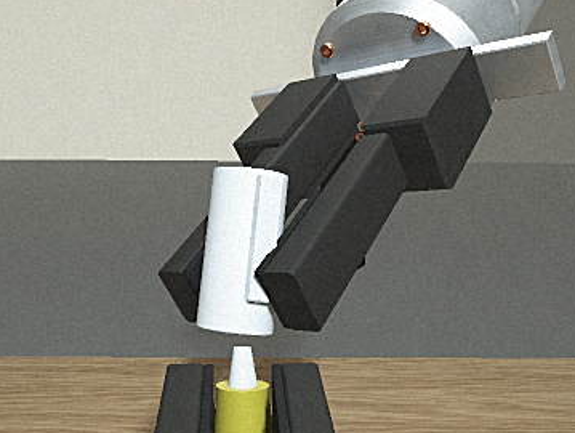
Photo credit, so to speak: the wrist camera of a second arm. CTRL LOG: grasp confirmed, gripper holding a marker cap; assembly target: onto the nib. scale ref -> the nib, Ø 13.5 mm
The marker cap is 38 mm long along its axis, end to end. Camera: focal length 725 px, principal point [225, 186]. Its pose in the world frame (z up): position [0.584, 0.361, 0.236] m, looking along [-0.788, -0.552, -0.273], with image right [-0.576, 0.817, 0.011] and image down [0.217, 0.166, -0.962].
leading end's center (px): [234, 330]
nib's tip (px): [242, 348]
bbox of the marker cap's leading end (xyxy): [195, 325, 272, 335]
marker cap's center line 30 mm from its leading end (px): [247, 204]
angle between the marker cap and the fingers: 46°
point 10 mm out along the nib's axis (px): [241, 304]
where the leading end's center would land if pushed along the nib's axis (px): [234, 344]
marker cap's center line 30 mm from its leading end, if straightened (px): [232, 203]
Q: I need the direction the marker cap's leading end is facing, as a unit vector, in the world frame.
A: [0.37, 0.14, -0.92]
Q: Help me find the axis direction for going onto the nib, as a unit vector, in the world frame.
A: [0.24, 0.19, -0.95]
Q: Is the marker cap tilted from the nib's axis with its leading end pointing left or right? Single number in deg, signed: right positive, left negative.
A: -7
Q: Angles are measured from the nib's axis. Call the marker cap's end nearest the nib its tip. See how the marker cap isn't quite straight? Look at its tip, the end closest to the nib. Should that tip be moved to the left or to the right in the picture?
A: Right
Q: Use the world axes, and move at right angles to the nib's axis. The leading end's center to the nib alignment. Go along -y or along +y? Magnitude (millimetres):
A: +y, 4.2 mm
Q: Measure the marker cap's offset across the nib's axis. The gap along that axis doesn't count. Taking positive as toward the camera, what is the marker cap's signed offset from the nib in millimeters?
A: -5.1 mm
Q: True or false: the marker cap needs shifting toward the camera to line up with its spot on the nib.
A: True
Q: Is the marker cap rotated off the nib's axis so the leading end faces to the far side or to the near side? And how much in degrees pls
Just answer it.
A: near side, 5°
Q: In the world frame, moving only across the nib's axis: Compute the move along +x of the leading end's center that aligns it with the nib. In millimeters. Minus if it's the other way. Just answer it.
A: 2.9
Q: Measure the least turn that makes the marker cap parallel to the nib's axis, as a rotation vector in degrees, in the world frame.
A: [3, 7, 2]
